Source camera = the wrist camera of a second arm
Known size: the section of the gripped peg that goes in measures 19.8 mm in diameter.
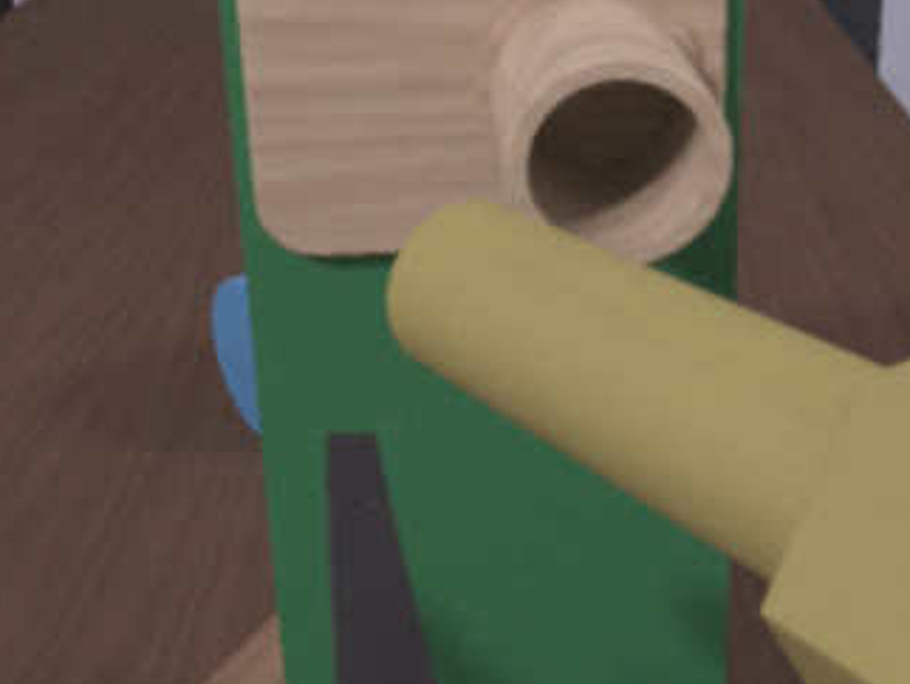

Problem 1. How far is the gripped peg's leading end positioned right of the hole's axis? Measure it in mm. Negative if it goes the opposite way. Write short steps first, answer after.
Tip at (463, 285), hole at (617, 166)
Gap along the axis ≈ 12.8 mm
Pushed straight in, it lands at (459, 242)
Its miss has a component of 171.0 px left
Scale that way ≈ 8.61 px/mm
Offset = 171.0 / 8.61 = 19.9 mm
=> -19.9
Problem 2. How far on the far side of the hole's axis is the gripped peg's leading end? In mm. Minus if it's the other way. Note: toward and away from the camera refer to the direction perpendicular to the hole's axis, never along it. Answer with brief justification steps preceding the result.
Tip at (463, 285), hole at (617, 166)
Gap along the axis ≈ 12.8 mm
Pushed straight in, it lands at (459, 242)
Its miss has a component of 40.2 px away from the camera
Scale that way ≈ 7.93 px/mm
Offset = 40.2 / 7.93 = 5.1 mm
=> 5.1
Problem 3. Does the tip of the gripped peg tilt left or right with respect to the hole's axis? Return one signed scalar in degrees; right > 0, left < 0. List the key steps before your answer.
Tip at (463, 285)
50 mm back along its center line: (800, 461)
If it were straight, that would be at (484, 535)
The difference has a component of 327.3 px right
At about 12.42 px/mm, that's 327.3 / 12.42 = 26.4 mm
Its back end leans asin(26.4 / 50) = 32° that way, so its tip points left
=> -32
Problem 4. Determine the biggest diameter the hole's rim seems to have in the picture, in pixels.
185 px
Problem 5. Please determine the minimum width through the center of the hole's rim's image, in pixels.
169 px
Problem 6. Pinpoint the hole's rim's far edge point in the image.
(634, 248)
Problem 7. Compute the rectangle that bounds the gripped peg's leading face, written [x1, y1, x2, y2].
[387, 200, 535, 369]
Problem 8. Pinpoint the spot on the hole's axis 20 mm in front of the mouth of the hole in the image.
(642, 229)
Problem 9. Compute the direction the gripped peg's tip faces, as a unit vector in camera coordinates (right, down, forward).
[-0.46, -0.25, 0.85]
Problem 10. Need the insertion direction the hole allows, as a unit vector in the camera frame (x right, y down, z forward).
[0.08, -0.35, 0.93]
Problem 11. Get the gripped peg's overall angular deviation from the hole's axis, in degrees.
32°
